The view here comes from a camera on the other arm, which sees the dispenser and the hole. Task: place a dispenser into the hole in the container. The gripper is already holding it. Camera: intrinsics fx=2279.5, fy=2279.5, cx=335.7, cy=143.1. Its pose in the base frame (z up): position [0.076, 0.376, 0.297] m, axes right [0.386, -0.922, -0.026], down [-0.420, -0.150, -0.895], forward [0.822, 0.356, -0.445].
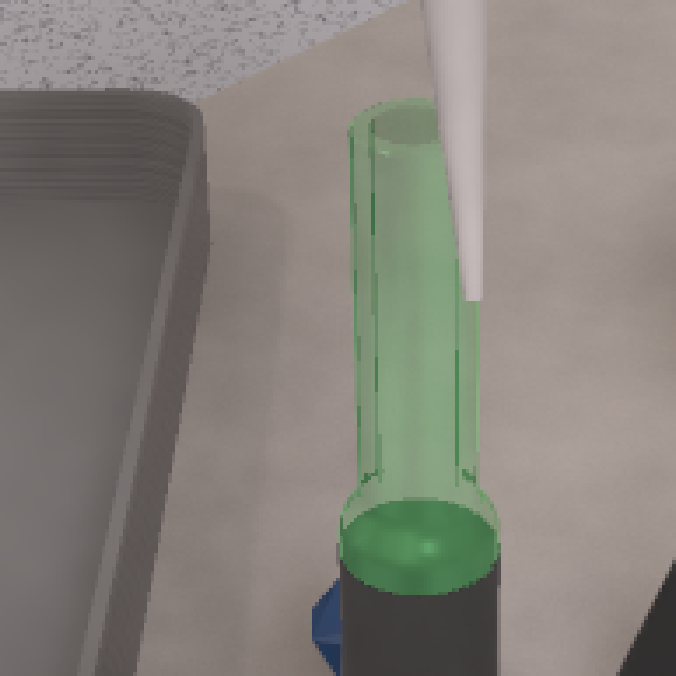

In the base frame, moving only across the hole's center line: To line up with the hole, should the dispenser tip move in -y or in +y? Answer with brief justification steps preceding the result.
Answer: Move right ≈ -6.0 mm, along [0.35, -0.94, 0.00]
Move away from the camera ≈ 41.7 mm, along [0.94, 0.35, 0.00]
y: -6.0 × -0.94 + 41.7 × 0.35 = 20.2 mm
Final answer: +y
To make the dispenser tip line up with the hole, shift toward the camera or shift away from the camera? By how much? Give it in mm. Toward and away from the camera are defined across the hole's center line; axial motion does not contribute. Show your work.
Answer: Tip at (473, 298), hole at (413, 124)
Gap along the axis ≈ 1.9 mm
Pushed straight in, it lands at (473, 315)
Its miss has a component of 189.5 px toward the camera
Scale that way ≈ 4.54 px/mm
Offset = 189.5 / 4.54 = 41.7 mm
Final answer: away, 41.7 mm
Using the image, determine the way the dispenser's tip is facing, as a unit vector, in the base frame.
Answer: [-0.19, -0.13, -0.97]
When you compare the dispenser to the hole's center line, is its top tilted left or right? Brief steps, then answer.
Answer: Tip at (473, 298)
20 mm back along its center line: (459, 94)
If it were straight, that would be at (473, 109)
The difference has a component of 12.9 px left
At about 10.83 px/mm, that's 12.9 / 10.83 = 1.2 mm
Its top leans asin(1.2 / 20) = 3° that way, so its tip points right
Final answer: left
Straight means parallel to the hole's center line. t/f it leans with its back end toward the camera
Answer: false
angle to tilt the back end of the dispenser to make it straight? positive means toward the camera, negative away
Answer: +13°
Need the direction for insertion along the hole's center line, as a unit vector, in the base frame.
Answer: [0.00, 0.00, -1.00]
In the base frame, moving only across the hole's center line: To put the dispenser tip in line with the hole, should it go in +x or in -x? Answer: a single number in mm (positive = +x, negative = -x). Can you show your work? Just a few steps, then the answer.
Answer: Move right ≈ -6.0 mm, along [0.35, -0.94, 0.00]
Move away from the camera ≈ 41.7 mm, along [0.94, 0.35, 0.00]
x: -6.0 × 0.35 + 41.7 × 0.94 = 37.1 mm
Final answer: 37.1
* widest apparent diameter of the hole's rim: 88 px
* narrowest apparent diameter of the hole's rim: 38 px
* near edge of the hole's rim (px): (413, 144)
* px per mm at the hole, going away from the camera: 3.9
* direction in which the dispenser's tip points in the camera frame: [0.08, 0.97, 0.23]
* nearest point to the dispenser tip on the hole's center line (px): (413, 110)
